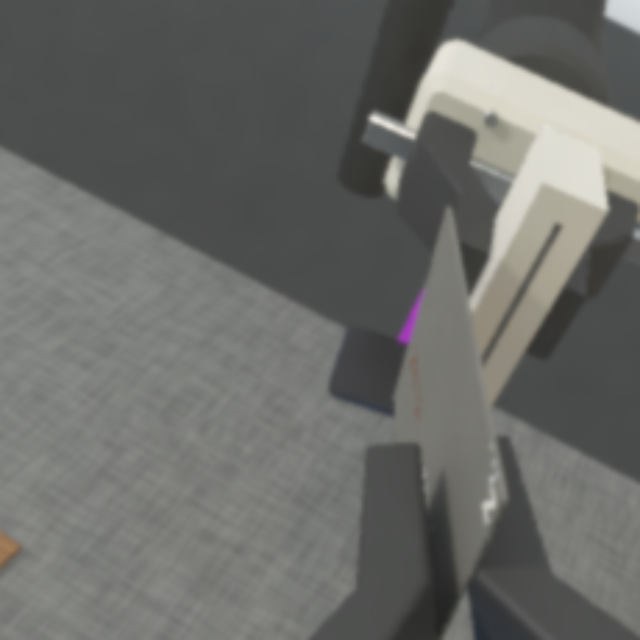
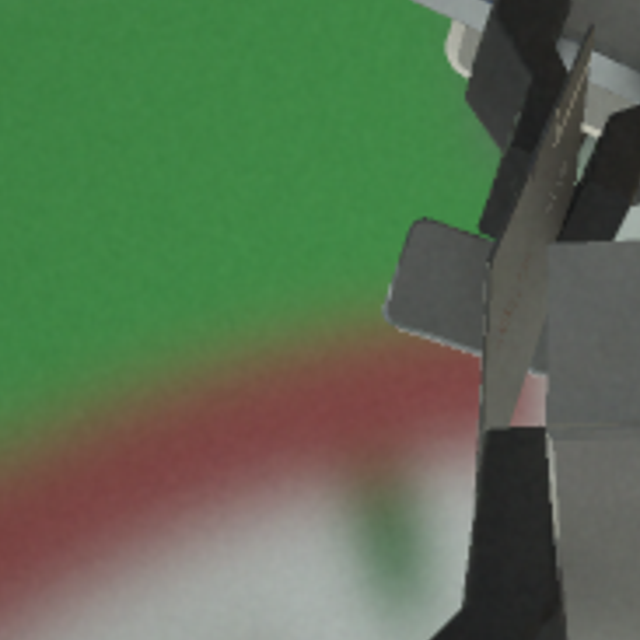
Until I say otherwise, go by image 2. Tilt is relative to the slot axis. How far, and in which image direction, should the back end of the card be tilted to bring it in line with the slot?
11° to the left
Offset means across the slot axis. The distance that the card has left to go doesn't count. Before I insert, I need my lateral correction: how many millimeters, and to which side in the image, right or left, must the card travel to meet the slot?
20 mm, right
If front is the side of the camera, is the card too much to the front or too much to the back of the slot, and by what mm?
Too much to the front, 4 mm.
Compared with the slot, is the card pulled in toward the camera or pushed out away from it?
Pulled in
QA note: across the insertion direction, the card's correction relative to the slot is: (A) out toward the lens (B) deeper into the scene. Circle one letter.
B
